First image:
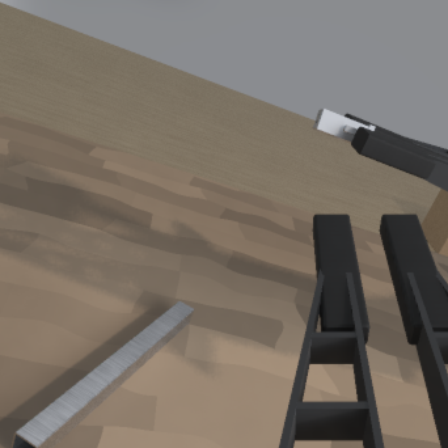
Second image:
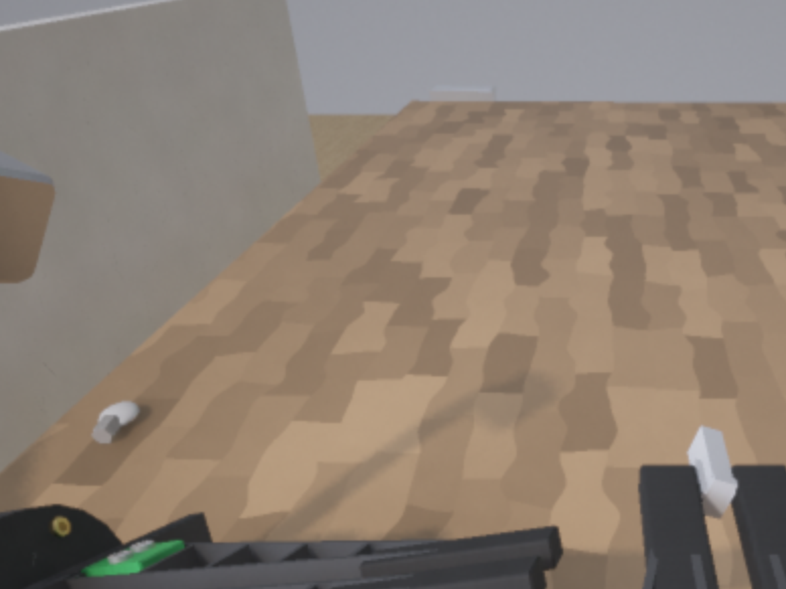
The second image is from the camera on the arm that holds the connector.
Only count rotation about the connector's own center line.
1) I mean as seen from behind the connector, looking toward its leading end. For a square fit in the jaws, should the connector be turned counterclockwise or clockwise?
Counterclockwise
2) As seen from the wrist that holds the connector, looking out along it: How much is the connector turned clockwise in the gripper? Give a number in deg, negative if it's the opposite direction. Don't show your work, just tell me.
18
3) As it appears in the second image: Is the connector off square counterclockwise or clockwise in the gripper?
Clockwise
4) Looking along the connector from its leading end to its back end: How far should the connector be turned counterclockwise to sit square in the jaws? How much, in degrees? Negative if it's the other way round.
-18
